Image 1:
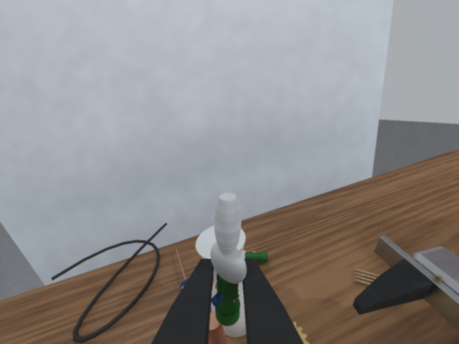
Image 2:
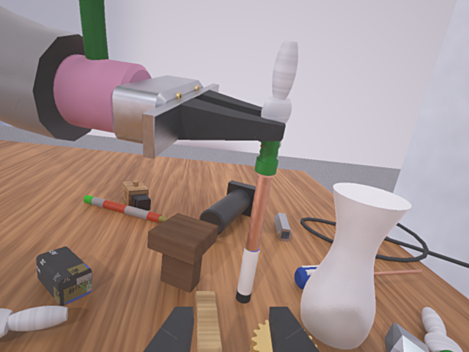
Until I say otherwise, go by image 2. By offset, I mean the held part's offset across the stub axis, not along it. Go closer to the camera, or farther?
Farther.

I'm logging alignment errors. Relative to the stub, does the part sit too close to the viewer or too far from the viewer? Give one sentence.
It sits too close to the viewer.

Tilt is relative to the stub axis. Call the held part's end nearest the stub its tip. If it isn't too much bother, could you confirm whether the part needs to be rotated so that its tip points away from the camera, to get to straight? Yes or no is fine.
No
